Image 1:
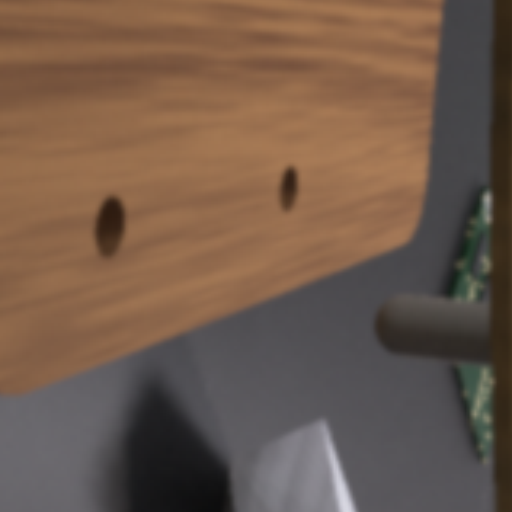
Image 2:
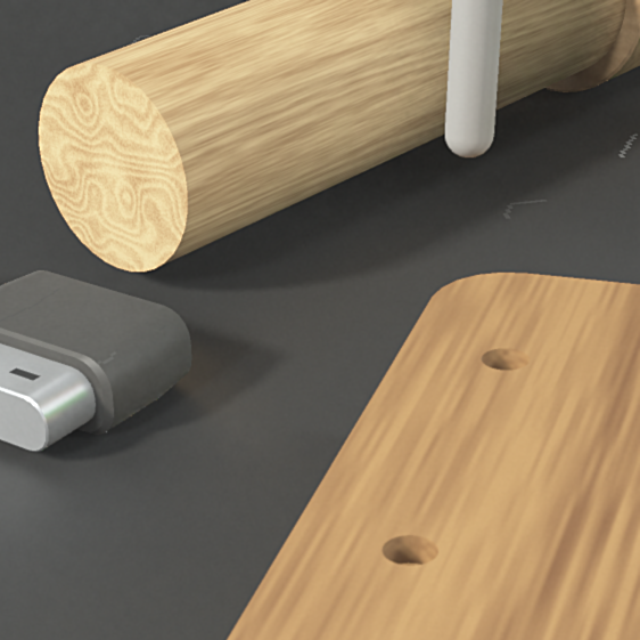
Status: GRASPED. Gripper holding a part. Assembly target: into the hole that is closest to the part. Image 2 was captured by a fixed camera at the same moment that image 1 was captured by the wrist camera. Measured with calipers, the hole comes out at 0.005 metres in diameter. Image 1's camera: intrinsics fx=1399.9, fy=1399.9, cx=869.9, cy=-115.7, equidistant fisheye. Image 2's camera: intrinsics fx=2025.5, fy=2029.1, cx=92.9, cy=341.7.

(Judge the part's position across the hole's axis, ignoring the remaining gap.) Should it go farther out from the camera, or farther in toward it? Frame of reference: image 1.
Farther in toward the camera, 2 mm.

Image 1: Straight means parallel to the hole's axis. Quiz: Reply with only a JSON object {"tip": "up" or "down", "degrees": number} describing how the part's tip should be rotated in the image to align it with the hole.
{"tip": "up", "degrees": 2.5}

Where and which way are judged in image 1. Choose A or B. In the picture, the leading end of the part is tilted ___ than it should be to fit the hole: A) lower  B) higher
A

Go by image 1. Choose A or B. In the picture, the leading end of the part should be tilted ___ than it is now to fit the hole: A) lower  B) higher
B

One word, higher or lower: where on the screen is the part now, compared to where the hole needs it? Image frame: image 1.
lower

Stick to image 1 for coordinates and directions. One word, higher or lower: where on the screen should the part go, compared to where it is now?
higher
